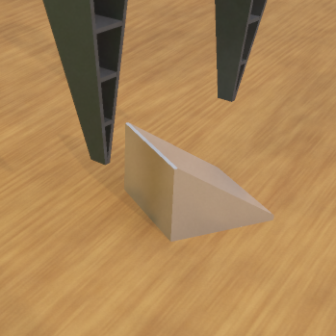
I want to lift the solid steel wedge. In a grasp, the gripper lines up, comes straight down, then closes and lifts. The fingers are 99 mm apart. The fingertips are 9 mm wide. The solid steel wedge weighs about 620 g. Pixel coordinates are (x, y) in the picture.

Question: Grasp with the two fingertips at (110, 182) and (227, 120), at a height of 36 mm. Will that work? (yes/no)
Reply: no
